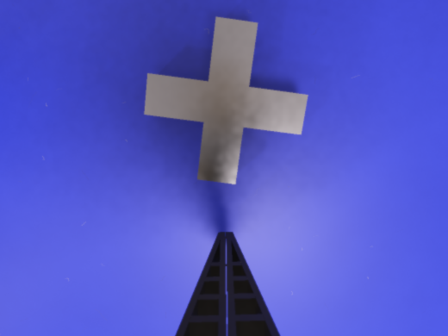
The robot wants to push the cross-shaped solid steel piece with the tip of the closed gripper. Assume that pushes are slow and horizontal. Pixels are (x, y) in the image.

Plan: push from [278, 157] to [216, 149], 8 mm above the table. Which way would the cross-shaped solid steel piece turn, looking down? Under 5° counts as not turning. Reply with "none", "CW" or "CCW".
CW
